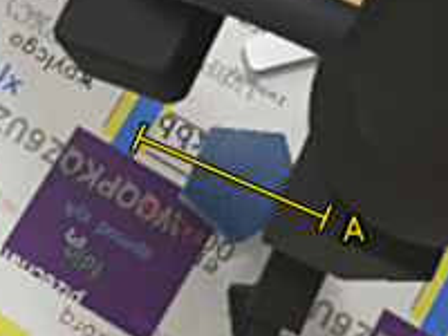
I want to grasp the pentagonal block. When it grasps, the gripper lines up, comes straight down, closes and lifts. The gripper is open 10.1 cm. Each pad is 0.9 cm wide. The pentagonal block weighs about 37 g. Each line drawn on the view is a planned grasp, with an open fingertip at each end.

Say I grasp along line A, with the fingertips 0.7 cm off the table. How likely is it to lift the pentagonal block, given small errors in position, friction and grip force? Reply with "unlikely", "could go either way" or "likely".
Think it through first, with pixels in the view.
Open fingertips: [138, 137] and [325, 218]
Way in: clear.
The fingers overlap it by 1.1 cm from their tips.
Width at the pads: 5.5 cm
Once gripped, the pads press on it head-on.
Weight: about 37 g
Center of mass: [240, 182], 0.3 cm horizontally from the middle of where it's gripped
The pads can hold that.
Answer: likely
